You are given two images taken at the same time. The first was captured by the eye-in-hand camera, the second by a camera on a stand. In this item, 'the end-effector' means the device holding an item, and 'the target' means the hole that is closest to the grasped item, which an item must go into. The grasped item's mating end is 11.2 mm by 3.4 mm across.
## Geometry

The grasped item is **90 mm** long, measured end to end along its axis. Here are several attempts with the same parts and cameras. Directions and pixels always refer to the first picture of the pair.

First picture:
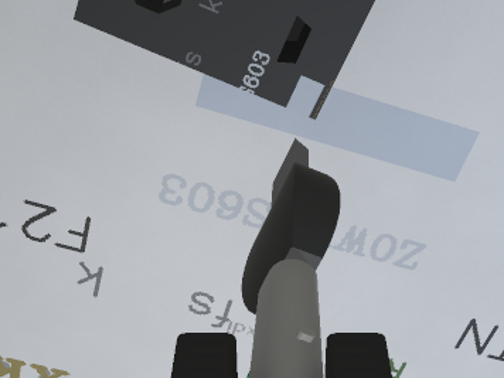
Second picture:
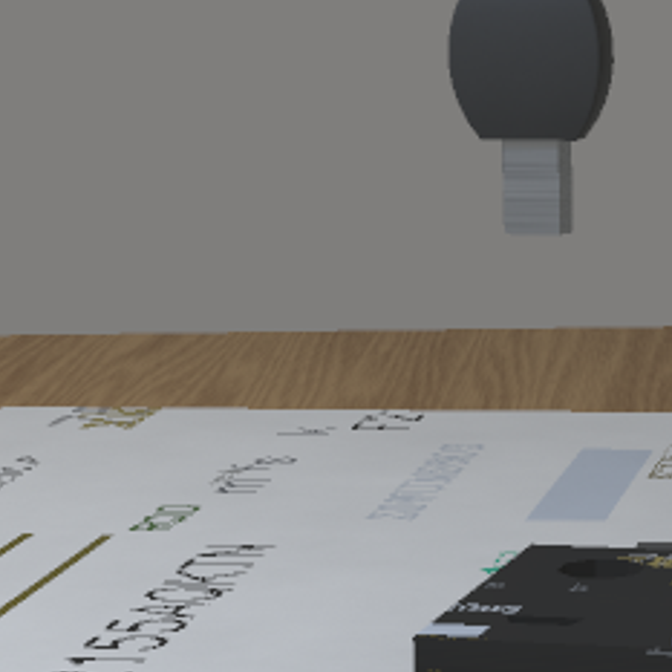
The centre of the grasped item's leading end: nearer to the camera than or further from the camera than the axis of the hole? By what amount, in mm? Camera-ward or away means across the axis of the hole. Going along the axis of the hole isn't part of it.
0 mm
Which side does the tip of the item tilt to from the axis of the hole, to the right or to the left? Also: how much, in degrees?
Left, 0.2°
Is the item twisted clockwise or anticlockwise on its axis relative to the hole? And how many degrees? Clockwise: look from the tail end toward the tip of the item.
0.0°
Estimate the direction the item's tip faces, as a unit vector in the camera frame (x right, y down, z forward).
[0.03, -0.66, 0.75]

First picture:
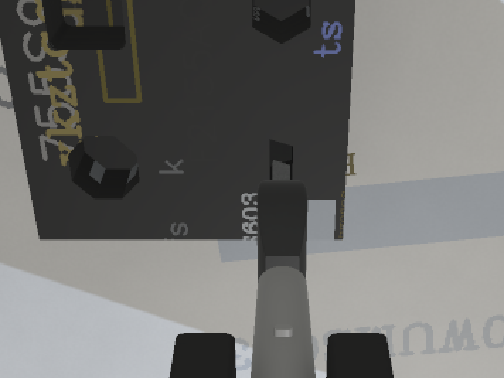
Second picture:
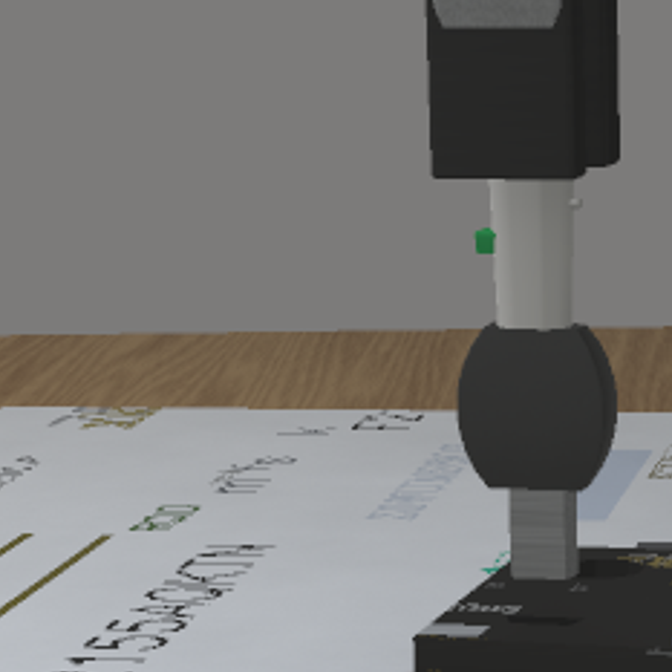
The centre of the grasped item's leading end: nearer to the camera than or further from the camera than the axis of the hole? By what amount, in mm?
0 mm
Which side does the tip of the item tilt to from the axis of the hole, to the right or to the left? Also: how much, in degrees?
0.0°
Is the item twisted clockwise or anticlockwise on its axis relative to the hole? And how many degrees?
0.0°
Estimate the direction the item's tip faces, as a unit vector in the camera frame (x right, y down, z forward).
[0.00, -0.60, 0.80]

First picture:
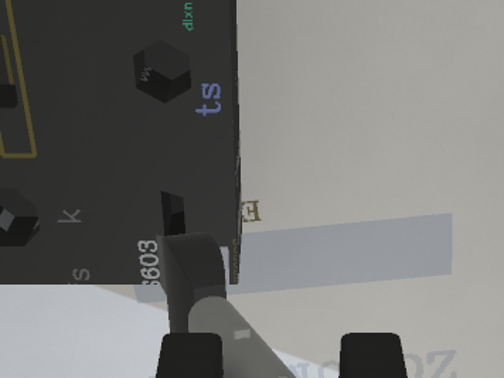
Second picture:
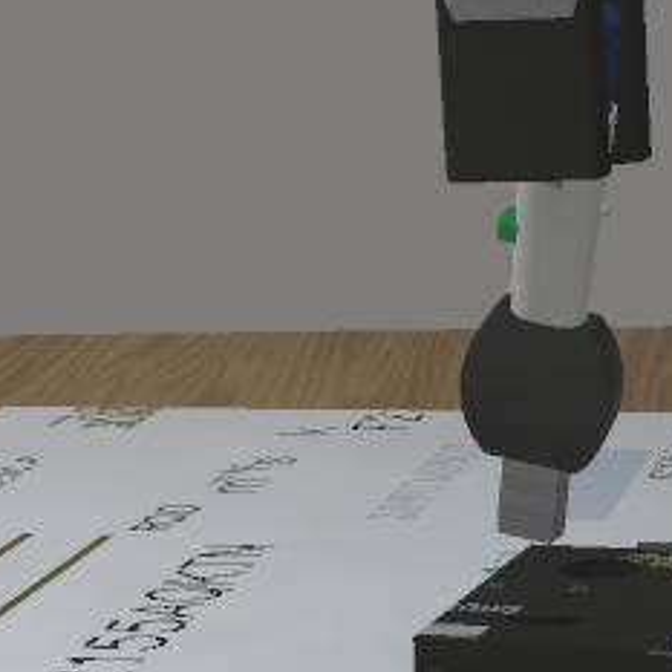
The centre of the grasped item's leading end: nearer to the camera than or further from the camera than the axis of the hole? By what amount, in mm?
Further, 2 mm
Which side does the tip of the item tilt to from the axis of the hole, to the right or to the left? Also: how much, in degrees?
Left, 14.3°
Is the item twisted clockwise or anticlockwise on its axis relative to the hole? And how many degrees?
0.0°
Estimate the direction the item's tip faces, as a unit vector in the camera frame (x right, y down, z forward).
[-0.31, -0.37, 0.88]
